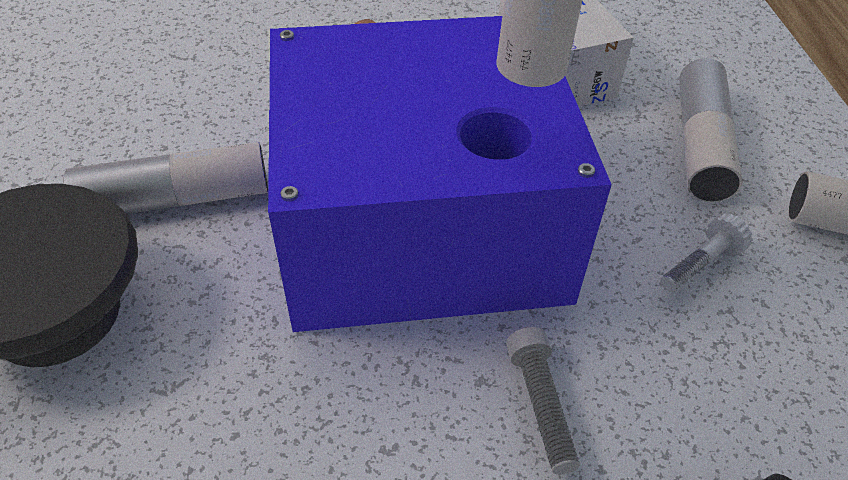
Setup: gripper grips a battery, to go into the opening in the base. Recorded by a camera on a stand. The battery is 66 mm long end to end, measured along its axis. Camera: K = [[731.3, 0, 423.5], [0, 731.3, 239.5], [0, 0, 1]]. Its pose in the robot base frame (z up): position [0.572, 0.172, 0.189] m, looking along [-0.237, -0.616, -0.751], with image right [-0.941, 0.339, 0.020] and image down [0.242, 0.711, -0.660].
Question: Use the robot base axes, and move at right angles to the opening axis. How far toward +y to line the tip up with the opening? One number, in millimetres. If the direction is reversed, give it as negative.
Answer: -3.2

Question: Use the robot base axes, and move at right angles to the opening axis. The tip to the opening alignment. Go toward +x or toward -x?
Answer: +x

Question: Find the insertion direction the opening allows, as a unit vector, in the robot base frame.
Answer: [0.00, 0.00, -1.00]

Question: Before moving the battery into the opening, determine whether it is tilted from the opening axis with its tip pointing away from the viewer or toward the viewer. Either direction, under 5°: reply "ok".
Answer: ok

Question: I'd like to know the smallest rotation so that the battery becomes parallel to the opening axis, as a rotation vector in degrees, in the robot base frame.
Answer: [1, 0, 0]

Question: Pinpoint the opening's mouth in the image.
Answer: (496, 132)

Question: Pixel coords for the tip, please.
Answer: (531, 66)

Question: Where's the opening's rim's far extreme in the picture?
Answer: (499, 109)

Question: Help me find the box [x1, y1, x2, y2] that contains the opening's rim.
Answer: [460, 109, 532, 156]

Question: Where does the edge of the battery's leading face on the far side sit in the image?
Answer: (533, 45)

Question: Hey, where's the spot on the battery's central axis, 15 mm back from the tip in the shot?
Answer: (540, 15)

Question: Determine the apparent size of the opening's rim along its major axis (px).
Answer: 72 px

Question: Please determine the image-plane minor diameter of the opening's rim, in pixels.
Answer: 47 px

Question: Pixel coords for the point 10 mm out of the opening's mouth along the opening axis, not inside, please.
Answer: (499, 104)

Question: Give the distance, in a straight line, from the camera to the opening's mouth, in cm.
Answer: 21.1 cm

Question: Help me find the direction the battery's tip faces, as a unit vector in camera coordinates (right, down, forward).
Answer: [-0.03, 0.65, 0.76]

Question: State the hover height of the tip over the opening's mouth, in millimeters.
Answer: 23.2 mm

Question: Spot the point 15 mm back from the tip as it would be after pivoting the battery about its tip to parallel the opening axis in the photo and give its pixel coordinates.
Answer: (539, 14)

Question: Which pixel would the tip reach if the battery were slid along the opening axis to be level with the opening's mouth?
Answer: (520, 134)

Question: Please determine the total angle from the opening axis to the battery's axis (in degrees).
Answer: 1°
